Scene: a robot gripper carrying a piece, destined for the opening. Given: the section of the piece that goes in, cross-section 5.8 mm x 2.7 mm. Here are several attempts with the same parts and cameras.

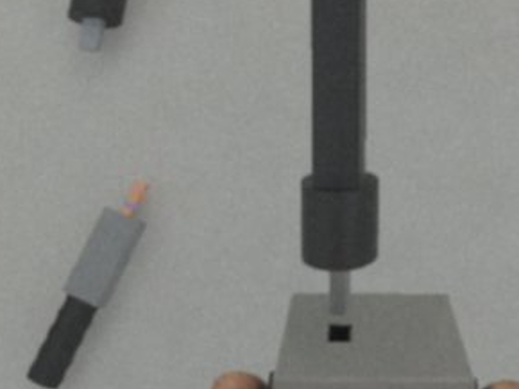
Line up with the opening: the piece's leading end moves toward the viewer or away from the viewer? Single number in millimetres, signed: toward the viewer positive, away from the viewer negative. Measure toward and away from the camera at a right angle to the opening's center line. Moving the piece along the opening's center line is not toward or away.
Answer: -0.1
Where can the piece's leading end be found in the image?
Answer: (340, 308)
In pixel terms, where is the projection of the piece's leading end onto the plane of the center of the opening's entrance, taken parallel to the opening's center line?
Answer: (339, 333)
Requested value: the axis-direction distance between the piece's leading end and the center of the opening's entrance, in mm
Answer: 4.4

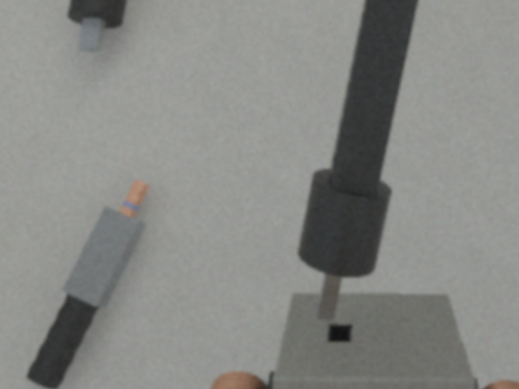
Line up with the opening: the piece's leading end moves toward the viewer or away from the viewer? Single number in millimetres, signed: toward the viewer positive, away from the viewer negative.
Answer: -4.1
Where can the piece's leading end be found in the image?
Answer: (325, 312)
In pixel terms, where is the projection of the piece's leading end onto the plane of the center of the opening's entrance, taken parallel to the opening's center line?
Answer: (325, 343)
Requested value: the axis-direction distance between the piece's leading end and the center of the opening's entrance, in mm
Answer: 5.4

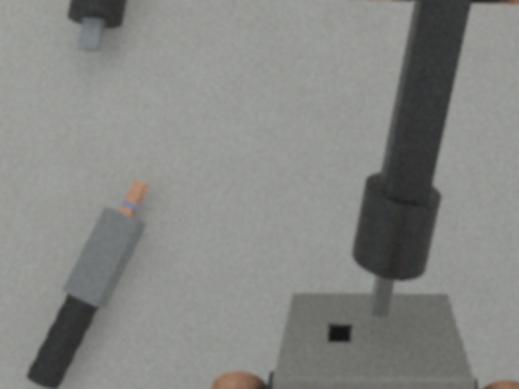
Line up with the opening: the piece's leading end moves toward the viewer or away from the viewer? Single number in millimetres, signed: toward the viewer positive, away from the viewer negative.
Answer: 2.5
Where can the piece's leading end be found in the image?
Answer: (378, 309)
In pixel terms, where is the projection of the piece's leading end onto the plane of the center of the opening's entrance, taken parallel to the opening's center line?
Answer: (378, 327)
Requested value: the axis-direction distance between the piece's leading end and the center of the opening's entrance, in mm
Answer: 3.3

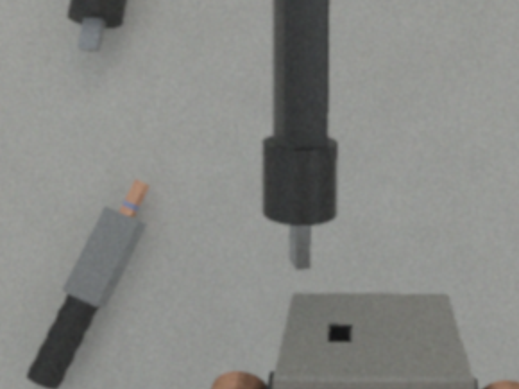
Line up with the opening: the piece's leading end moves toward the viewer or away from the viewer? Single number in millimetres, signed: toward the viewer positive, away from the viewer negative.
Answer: 8.5
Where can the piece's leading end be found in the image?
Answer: (299, 264)
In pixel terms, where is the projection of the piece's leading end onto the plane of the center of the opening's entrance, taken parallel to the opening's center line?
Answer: (299, 313)
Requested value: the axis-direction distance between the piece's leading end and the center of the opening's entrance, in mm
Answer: 9.3

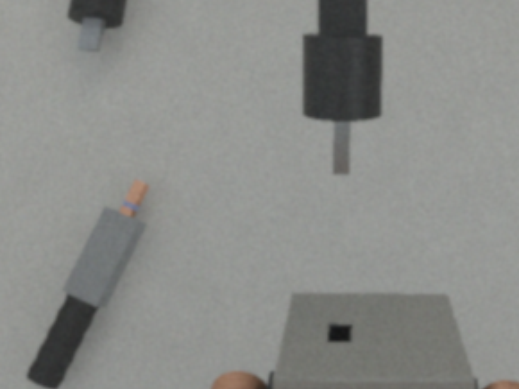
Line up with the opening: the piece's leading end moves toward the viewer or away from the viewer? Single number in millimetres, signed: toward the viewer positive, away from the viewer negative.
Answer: 0.0
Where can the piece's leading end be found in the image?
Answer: (341, 170)
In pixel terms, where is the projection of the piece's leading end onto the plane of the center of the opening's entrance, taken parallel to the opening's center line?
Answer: (339, 332)
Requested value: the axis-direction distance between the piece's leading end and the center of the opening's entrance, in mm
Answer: 28.5

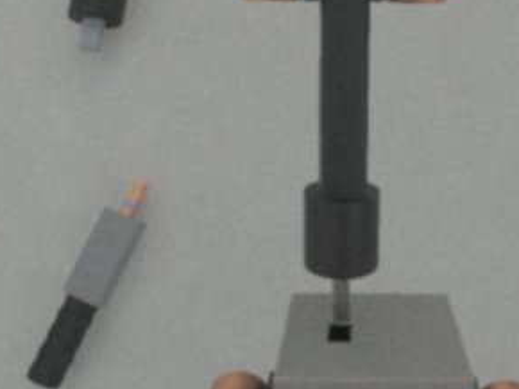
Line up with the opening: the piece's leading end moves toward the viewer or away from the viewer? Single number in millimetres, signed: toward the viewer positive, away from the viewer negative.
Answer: 3.1
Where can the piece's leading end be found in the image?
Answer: (340, 314)
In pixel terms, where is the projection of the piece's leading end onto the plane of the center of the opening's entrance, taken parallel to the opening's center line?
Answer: (340, 325)
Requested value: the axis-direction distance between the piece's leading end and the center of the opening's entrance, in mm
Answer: 1.9

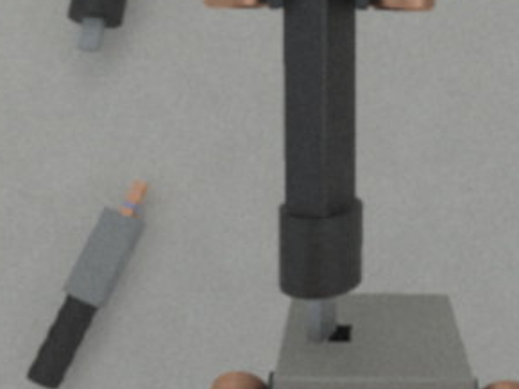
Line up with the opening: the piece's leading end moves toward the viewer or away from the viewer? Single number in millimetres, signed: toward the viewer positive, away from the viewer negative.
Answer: -2.6
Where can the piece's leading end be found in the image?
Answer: (321, 335)
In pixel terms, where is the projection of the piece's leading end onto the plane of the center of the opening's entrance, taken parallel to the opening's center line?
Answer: (321, 339)
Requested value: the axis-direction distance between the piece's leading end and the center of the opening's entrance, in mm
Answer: 0.7

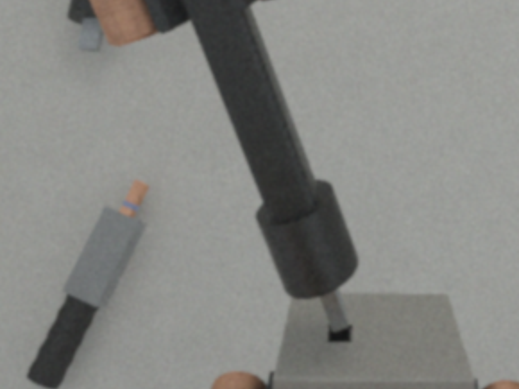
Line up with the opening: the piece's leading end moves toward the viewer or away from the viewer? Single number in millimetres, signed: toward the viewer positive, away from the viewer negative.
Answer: -3.5
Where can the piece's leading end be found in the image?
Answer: (340, 320)
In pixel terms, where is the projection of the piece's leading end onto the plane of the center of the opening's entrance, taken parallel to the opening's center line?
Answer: (339, 342)
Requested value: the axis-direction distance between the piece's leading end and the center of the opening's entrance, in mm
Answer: 3.7
